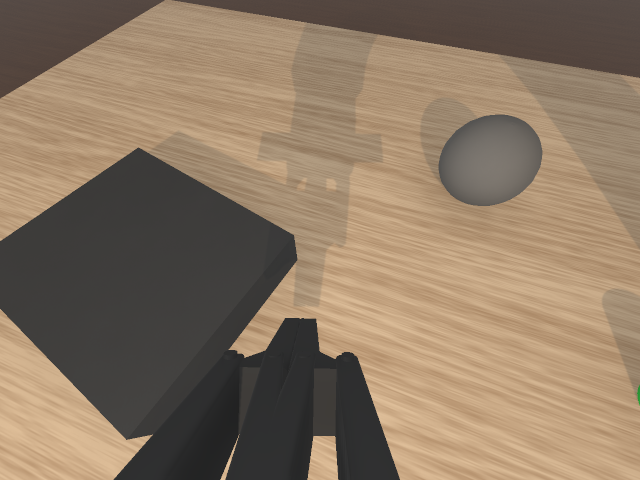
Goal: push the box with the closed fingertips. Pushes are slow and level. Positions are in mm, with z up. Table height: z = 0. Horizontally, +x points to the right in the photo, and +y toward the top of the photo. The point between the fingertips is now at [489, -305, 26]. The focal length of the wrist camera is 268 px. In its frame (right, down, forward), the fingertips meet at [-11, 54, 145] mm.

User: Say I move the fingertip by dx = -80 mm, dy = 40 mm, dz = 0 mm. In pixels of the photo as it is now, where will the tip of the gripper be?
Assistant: [173, 270]

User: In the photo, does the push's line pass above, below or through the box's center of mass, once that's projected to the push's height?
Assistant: Through it

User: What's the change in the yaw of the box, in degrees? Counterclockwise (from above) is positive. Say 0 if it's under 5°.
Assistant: 0
